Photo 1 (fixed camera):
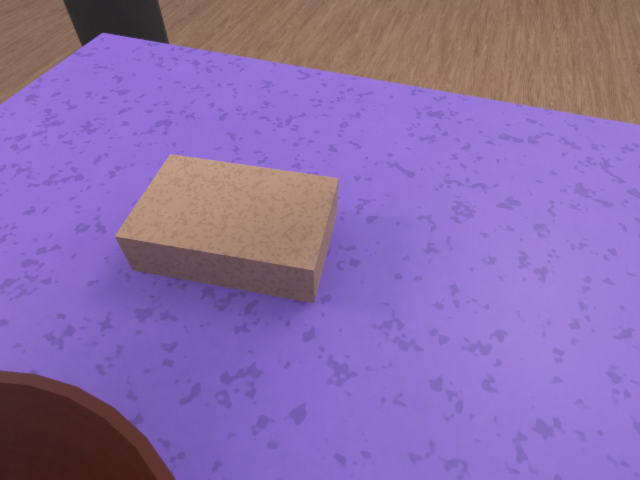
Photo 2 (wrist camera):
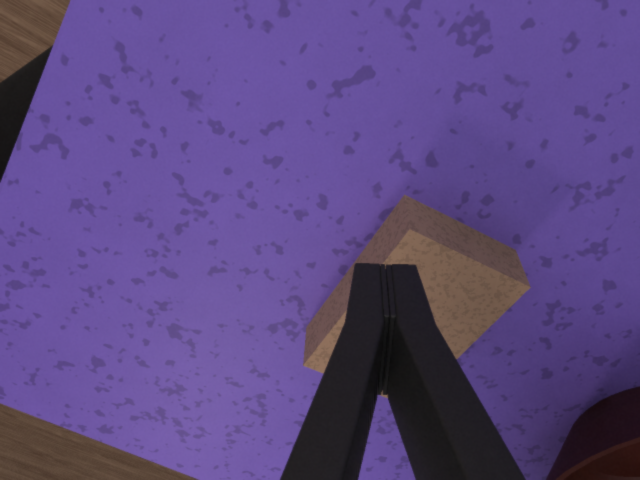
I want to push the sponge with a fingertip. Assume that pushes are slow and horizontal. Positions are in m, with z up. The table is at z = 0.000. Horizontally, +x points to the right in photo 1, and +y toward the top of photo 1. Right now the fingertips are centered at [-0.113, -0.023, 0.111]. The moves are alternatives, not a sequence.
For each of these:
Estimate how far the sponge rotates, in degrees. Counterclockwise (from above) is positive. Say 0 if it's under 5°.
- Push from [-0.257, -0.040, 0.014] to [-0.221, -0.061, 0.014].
0
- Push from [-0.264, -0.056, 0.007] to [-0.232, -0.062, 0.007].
0
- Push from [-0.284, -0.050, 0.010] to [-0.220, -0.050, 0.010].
-10
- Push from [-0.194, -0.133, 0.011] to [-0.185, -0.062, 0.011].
36
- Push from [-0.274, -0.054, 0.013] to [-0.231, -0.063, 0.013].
0
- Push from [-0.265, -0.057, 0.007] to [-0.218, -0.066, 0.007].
0
